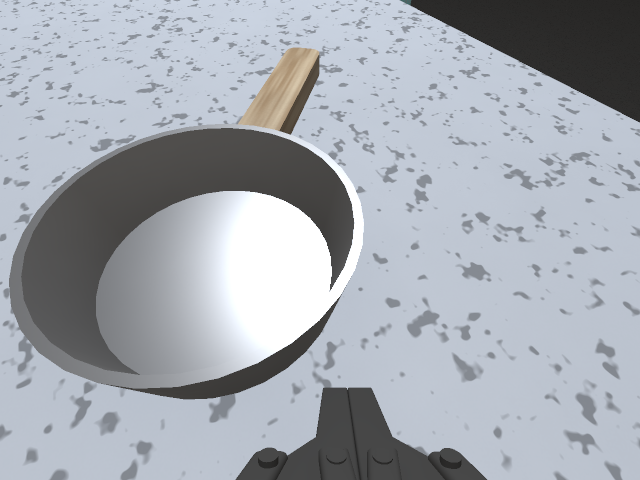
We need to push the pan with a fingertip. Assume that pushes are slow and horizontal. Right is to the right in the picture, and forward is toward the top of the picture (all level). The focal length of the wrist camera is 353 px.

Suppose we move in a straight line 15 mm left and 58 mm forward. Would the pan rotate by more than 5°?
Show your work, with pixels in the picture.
The push goes from (347, 402) to (304, 255).
In the picture, it goes mostly up.
The center of mass is at (221, 240).
The push's line passes right of the center of mass.
Pushing up, right of the center of mass, turns it counterclockwise.
Answer: Yes

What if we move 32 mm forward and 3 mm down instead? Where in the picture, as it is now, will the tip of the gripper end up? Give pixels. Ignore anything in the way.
(342, 315)

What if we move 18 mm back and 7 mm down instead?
(348, 472)
